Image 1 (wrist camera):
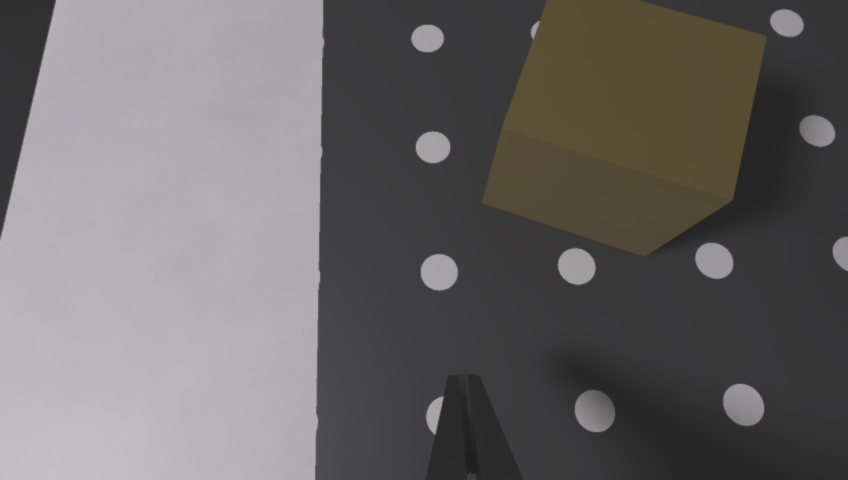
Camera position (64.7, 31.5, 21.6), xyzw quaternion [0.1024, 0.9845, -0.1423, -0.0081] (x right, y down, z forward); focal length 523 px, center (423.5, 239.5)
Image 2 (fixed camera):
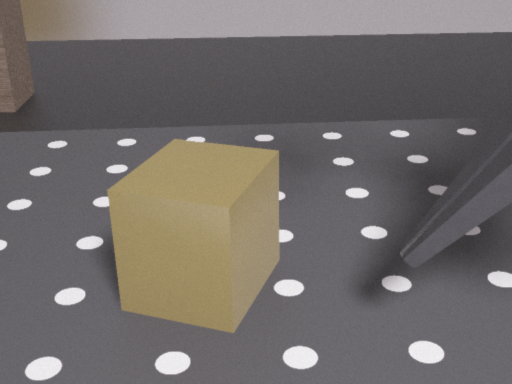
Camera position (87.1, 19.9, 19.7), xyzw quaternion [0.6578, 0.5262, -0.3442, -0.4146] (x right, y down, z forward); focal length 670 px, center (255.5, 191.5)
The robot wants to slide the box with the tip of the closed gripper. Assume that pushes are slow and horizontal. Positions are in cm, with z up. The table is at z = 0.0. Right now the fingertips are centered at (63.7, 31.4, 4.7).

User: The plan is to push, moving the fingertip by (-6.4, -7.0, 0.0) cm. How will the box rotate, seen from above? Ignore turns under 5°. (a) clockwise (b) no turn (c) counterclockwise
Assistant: b
